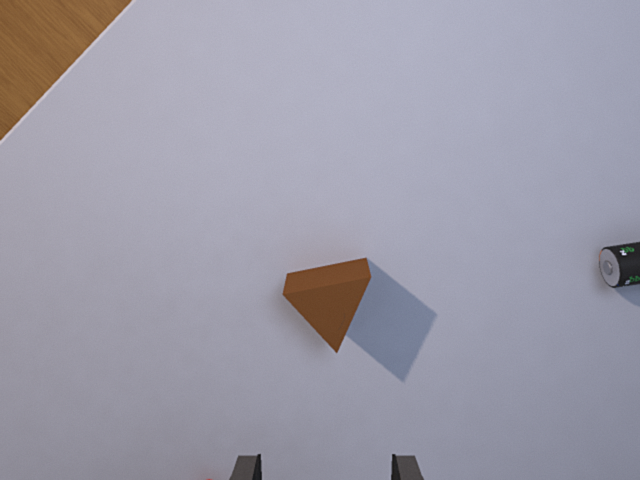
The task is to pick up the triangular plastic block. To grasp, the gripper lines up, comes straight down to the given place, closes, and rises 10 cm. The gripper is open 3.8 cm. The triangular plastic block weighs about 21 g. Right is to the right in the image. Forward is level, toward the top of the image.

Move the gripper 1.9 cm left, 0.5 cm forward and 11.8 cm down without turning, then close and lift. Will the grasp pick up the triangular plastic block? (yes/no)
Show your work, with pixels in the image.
Open fingertips: [252, 302] and [326, 302]
Their height above the table: 1.3 cm
Way in: a finger hits the triangular plastic block at [328, 302].
Answer: no

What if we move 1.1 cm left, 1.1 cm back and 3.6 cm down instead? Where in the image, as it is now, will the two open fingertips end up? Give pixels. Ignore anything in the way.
[245, 430] and [348, 430]

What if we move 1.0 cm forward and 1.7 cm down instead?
[267, 410] and [385, 410]
